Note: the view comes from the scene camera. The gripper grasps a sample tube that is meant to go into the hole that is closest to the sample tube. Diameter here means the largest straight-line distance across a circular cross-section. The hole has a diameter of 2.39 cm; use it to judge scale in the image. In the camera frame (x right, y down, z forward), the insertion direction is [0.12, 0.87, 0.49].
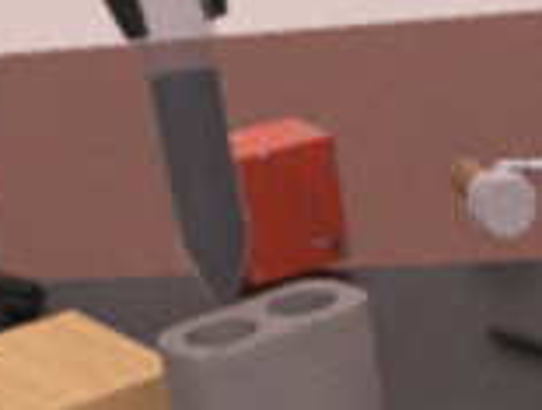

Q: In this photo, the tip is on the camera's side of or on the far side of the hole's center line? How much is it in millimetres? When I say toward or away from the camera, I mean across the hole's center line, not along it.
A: Can't tell exactly from this view: probably between 6 mm to the camera's side and 8 mm to the far side. A closer look or another angle would help.
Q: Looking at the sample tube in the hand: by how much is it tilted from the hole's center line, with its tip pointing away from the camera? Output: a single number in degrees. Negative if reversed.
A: 0
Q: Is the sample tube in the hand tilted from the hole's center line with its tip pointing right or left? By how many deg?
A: 0°
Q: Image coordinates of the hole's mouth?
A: [221, 332]
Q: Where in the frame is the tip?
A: [227, 305]
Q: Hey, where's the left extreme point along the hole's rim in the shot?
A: [184, 338]
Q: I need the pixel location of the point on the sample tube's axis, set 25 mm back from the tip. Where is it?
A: [212, 228]
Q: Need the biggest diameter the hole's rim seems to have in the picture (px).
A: 75
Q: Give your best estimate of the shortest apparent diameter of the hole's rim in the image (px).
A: 25
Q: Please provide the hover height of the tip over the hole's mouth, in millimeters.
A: 9
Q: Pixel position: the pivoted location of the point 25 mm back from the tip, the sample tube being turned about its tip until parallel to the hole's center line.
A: [212, 228]
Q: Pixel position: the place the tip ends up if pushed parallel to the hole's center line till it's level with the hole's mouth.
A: [232, 331]
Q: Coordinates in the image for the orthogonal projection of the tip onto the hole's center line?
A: [216, 306]
